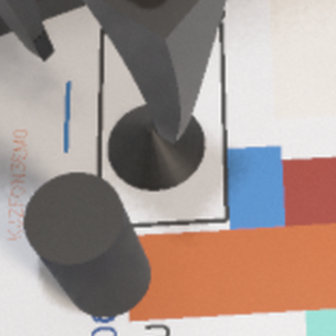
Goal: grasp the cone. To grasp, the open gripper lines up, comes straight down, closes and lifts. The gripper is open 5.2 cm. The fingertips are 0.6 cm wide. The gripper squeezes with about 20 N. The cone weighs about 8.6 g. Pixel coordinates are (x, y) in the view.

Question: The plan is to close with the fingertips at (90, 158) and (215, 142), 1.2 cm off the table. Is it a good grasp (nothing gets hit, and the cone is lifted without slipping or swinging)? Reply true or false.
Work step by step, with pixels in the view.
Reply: Way in: clear.
The fingers overlap it by 0.4 cm from their tips.
They meet a corner or a slope.
That's too steep for friction to hold.
Answer: false
